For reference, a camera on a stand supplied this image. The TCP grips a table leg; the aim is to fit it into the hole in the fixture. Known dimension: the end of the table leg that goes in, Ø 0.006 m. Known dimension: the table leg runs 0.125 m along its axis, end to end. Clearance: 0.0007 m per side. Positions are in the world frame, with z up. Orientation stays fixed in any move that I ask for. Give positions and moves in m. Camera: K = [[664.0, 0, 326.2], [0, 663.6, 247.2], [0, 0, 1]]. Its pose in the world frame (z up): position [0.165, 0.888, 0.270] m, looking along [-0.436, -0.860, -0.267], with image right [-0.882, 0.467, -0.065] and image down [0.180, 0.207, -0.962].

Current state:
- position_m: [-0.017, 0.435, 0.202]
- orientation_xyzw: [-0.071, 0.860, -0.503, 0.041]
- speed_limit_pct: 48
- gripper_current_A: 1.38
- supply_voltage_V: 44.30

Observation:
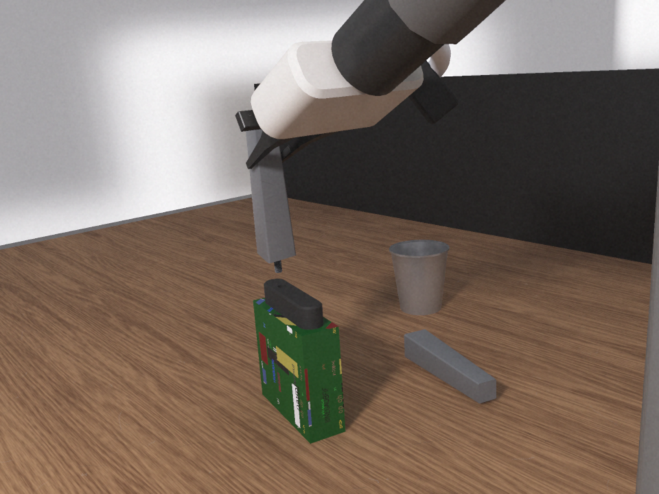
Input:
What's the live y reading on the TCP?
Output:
0.435
